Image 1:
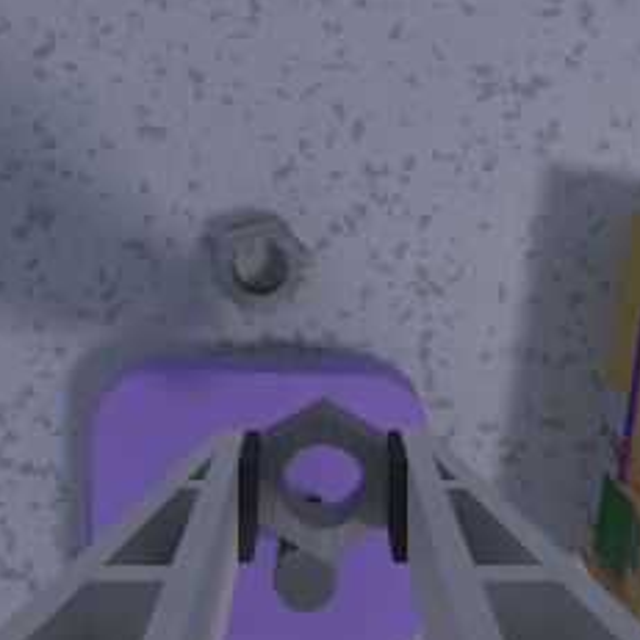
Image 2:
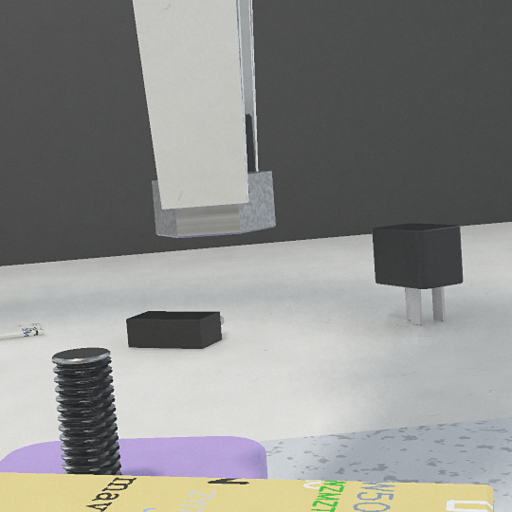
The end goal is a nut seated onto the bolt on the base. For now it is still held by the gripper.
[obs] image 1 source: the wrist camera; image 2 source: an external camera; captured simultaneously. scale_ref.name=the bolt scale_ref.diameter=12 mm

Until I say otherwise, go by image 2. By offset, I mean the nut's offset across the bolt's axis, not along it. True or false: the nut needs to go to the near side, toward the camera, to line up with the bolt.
False
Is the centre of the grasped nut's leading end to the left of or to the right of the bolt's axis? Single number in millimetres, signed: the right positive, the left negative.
27
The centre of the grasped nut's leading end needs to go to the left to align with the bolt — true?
yes
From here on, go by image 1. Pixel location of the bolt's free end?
(304, 581)
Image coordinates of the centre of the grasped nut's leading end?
(322, 465)
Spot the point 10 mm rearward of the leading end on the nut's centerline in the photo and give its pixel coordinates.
(322, 486)
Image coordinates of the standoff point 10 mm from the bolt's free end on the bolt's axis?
(303, 607)
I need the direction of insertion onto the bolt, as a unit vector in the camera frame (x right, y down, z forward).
[0.00, 0.00, 1.00]
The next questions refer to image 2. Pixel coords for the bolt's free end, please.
(81, 353)
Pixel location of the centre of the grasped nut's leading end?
(215, 231)
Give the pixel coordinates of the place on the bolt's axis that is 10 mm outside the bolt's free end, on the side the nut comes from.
(76, 302)
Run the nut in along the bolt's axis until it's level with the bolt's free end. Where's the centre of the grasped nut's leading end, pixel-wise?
(224, 349)
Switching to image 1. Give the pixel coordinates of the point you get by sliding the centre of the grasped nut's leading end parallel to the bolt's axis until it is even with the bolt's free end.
(322, 426)
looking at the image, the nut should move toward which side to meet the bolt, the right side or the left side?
the left side
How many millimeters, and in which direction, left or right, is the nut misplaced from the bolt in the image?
3 mm, right
